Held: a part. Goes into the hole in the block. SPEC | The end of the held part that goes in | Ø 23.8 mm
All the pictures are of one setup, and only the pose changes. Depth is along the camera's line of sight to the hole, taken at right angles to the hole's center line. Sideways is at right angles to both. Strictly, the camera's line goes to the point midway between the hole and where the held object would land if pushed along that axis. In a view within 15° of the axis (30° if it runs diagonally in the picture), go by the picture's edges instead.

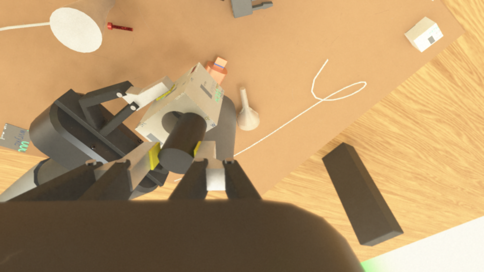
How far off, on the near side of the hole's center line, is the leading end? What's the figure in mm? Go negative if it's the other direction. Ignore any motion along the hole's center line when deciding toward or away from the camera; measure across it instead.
+7.4
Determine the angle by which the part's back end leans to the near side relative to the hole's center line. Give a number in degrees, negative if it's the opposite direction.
-7
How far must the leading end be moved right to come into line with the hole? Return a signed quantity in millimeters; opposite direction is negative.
-10.3
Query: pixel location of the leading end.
[192, 123]

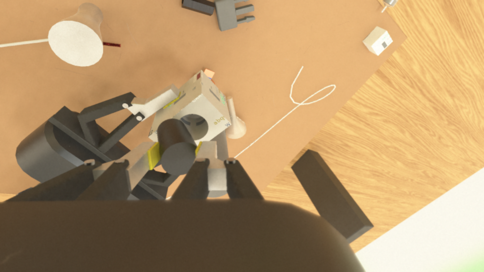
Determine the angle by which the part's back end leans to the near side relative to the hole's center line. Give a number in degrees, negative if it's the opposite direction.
+5
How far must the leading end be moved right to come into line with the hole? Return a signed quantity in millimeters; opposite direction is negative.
+15.2
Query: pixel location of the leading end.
[171, 131]

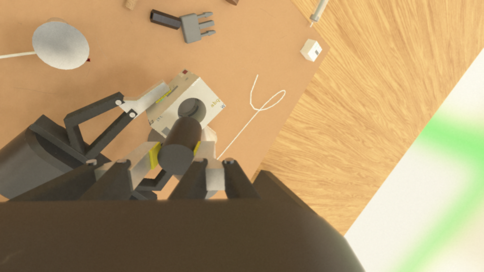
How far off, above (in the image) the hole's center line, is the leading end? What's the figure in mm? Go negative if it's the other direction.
-6.3
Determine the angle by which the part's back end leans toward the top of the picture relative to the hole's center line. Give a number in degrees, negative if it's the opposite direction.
-10
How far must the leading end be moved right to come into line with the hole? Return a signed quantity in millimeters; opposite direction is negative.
+9.1
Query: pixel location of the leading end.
[187, 128]

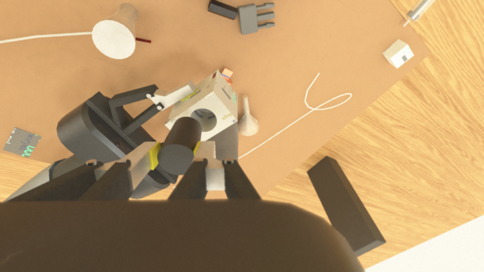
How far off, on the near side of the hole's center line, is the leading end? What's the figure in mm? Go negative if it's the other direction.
+6.6
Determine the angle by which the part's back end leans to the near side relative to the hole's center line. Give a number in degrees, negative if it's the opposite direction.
0
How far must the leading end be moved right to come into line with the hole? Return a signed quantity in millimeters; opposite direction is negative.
+10.3
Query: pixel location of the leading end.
[187, 128]

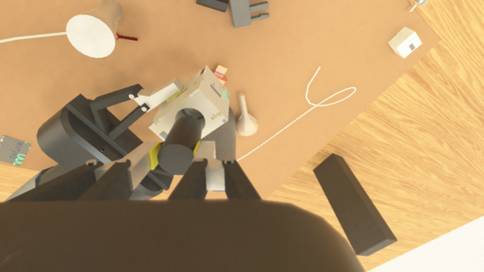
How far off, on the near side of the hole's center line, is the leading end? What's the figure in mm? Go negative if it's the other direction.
0.0
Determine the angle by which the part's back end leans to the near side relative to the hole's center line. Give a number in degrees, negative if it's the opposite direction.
0
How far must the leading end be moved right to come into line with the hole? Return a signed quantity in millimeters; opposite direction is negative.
0.0
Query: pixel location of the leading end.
[187, 128]
